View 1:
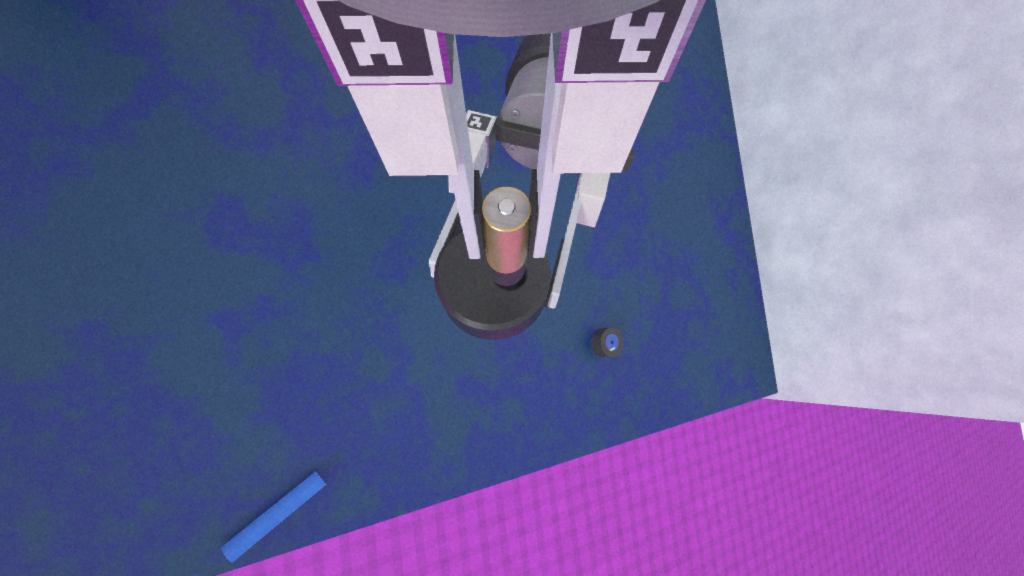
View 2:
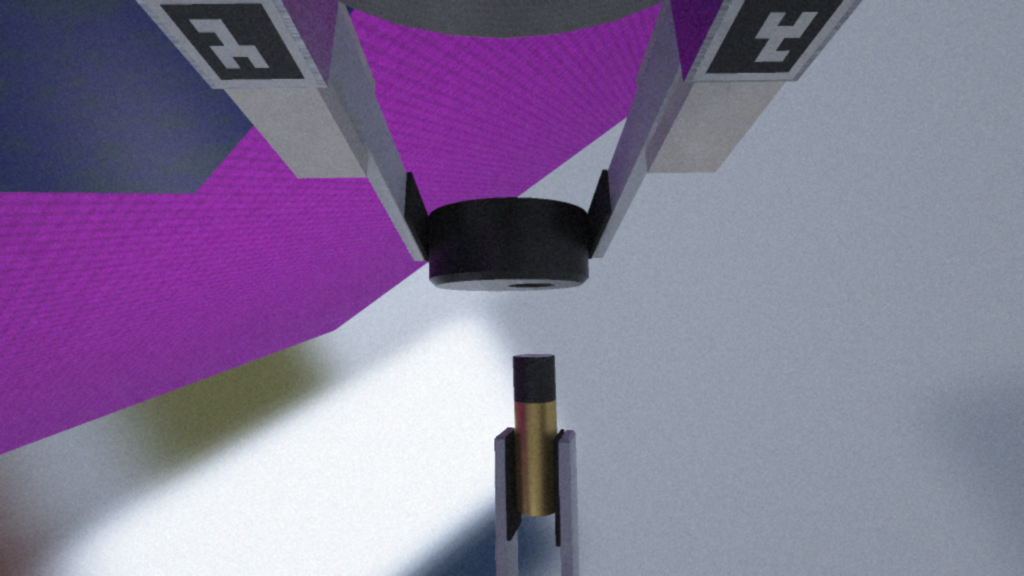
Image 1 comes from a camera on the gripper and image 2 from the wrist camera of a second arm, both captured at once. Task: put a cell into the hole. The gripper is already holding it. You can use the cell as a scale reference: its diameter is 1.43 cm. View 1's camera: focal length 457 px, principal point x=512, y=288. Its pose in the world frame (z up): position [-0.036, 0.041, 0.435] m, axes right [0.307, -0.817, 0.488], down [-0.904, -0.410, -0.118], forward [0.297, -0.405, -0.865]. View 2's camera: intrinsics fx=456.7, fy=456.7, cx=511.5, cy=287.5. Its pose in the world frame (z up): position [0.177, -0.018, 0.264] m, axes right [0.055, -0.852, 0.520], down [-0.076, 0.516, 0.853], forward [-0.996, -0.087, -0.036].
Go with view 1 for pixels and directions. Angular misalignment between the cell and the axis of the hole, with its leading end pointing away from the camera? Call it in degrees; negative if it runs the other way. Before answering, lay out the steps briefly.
Leading end at x=506, y=268
50 mm back along its center line: x=506, y=208
If it were straight, that would be at x=504, y=207
The difference has a component of 1.1 px towards the camera
At about 3.16 px/mm, that's 1.1 / 3.16 = 0.3 mm
Its back end leans asin(0.3 / 50) = 0° that way
So: 0

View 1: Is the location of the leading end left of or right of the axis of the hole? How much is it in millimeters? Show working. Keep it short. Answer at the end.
Leading end at x=506, y=268, hole at x=509, y=273
Gap along the axis ≈ 23.1 mm
Pushed straight in, it lands at x=506, y=287
Its miss has a component of 3.4 px left
Scale that way ≈ 2.28 px/mm
Offset = 3.4 / 2.28 = 1.5 mm
So: Left, 1.5 mm

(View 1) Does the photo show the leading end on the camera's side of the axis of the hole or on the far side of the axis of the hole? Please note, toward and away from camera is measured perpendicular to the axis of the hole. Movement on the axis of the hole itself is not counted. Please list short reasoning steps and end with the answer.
View 1: leading end at x=506, y=268, hole at x=509, y=273
View 2: leading end at x=533, y=355, hole at x=532, y=285
Let g be the gap along the axis, d the offset away from view 1's camera, and s the offset to the right in view 1
s ≈ -1.5 mm
In view 1 it looks 1.8 mm out along the axis: 0.34 g + 0.94 d + 0.01 s = 1.8
In view 2 it looks 23.5 mm out along the axis: 1.0 g - 0.08 d - 0.02 s = 23.5
Solving: g = 23.0 mm, d = -6.4 mm
So: Camera's side

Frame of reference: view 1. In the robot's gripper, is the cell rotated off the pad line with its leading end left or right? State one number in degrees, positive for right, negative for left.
-1
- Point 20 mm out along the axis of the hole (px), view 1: x=509, y=256
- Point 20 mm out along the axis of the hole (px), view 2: x=533, y=347
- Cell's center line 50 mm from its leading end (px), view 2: x=538, y=508
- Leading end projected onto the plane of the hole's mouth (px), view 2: x=532, y=287

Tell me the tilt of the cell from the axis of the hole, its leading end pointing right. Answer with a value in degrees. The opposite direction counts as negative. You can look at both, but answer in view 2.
-1
